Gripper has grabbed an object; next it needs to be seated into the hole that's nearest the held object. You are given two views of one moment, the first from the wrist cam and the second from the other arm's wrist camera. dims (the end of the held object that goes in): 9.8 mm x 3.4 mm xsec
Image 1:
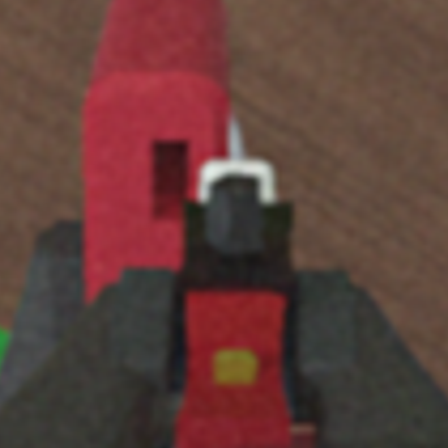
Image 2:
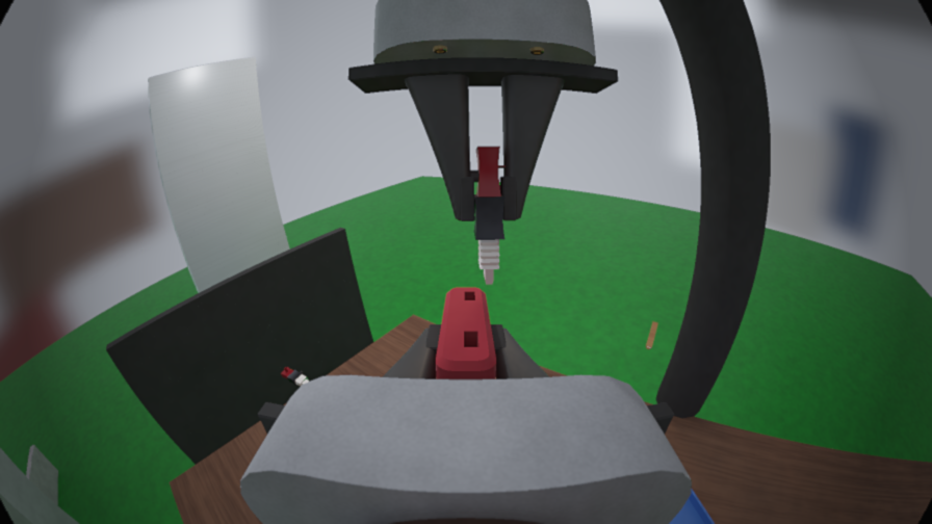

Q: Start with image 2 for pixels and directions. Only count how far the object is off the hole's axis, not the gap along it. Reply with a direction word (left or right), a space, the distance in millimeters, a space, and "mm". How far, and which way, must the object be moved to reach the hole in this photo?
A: left 8.1 mm

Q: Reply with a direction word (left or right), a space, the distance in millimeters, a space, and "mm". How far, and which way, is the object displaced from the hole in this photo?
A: right 8.1 mm

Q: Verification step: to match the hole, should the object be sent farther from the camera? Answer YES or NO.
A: NO

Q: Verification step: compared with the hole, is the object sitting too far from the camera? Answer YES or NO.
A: YES

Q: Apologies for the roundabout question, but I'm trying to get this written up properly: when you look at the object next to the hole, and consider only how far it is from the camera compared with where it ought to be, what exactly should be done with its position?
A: Move it closer to the camera
